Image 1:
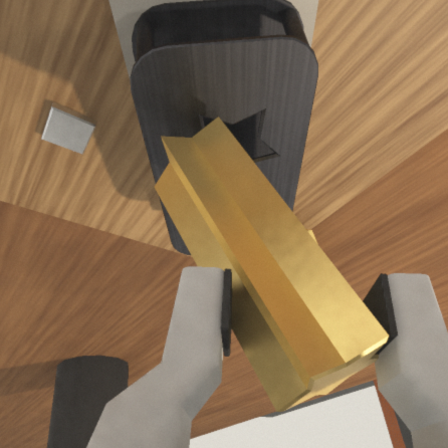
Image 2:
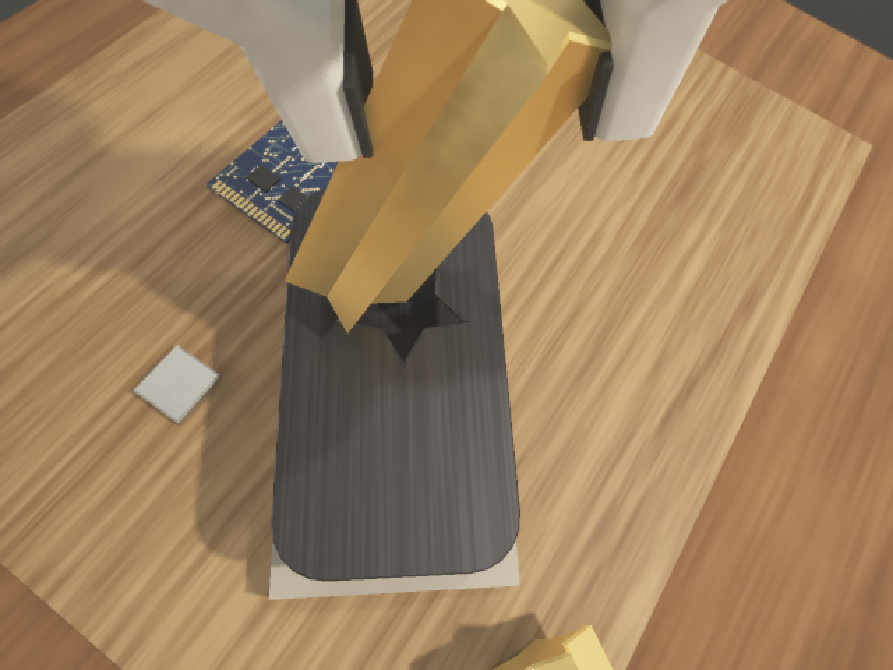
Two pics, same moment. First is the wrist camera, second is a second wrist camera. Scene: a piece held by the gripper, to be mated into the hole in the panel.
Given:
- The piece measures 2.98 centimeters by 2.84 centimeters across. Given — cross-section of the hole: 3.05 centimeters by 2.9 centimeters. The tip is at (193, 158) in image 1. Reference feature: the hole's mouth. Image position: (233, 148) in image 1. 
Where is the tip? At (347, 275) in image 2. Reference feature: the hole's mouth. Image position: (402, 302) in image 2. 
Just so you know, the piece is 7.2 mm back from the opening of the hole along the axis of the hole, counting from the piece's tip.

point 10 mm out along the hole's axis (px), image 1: (236, 169)
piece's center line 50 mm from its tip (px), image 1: (271, 276)
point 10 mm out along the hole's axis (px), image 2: (403, 283)
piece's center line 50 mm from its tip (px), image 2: (435, 137)
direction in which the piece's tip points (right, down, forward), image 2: [-0.44, 0.39, 0.81]
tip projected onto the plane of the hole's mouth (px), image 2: (349, 289)
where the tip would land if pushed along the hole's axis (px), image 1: (192, 143)
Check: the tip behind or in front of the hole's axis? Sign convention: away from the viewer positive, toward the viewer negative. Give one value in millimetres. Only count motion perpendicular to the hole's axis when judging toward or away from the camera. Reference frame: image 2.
3.8
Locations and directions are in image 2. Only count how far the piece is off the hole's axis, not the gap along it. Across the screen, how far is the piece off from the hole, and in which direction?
13.4 mm to the left
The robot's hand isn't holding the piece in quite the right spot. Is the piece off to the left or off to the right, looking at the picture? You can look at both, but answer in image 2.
It's off to the left.
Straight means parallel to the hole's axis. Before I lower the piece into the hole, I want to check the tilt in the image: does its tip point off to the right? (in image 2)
No
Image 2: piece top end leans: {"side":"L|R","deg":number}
{"side":"R","deg":20}
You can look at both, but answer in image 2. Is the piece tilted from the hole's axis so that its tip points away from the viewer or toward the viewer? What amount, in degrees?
toward, 1 deg
